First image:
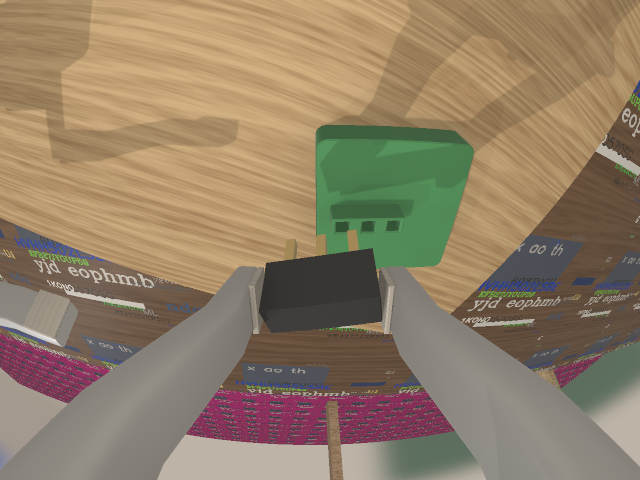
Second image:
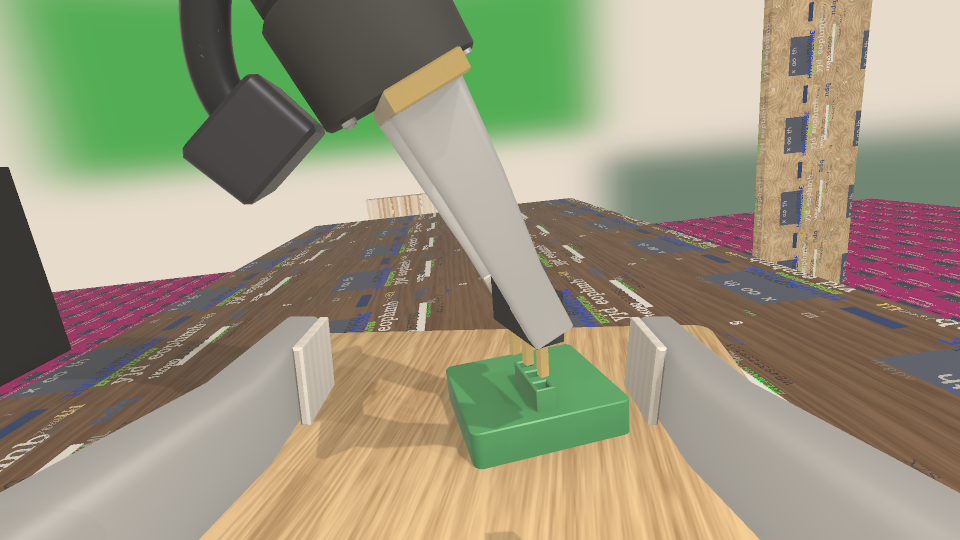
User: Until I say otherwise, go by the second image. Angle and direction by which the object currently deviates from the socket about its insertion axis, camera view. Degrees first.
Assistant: 11° counterclockwise

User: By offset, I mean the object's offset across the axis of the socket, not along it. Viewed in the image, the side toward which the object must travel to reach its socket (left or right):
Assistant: Right

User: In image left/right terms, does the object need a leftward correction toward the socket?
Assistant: No

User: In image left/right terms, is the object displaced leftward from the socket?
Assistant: Yes

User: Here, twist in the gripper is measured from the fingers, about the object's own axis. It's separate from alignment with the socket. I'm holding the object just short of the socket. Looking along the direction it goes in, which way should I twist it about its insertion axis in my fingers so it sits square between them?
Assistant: Clockwise

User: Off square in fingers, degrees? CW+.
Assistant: -11°

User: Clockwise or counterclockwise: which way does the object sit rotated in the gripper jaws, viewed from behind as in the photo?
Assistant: Counterclockwise

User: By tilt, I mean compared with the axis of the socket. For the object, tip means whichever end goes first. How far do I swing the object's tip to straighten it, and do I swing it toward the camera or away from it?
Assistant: 2°, toward the camera

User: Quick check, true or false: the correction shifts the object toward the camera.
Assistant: False

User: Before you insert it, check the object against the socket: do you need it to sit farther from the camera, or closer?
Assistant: Farther
